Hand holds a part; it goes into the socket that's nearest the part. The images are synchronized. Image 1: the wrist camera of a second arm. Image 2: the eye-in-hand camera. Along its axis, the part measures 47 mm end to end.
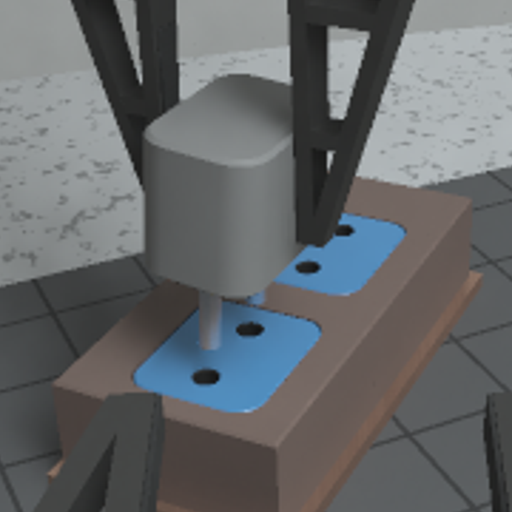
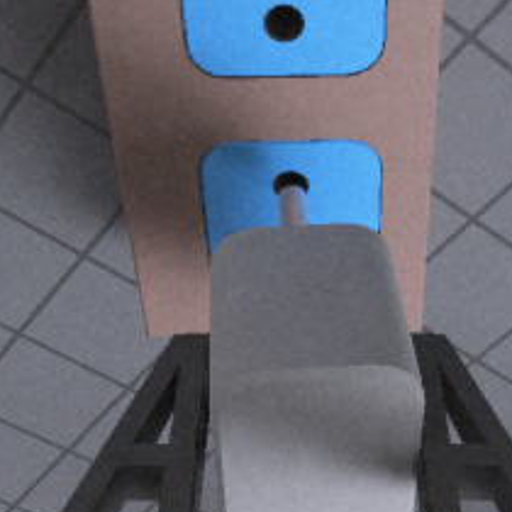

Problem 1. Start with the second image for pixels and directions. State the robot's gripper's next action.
Tilt the part's back end 5° left, pivoting on its tip. Shift the part 2 mm to the far side. Then guide it straight in.
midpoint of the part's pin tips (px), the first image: (232, 322)
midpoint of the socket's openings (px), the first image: (228, 352)
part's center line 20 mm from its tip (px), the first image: (235, 237)
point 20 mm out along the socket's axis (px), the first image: (223, 267)
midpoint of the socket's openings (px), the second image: (292, 232)
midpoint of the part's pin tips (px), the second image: (292, 243)
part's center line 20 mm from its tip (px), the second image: (301, 328)
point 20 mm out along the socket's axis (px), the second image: (290, 313)
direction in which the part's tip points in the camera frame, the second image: [-0.08, -0.62, 0.78]
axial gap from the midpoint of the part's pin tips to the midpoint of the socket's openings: 6 mm
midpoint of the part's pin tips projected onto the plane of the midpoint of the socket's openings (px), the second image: (292, 221)
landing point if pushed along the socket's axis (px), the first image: (234, 347)
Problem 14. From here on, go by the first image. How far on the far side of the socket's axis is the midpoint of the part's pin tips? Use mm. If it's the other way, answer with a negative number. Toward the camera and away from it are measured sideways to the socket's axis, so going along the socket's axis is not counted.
2
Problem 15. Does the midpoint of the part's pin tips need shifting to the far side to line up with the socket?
no
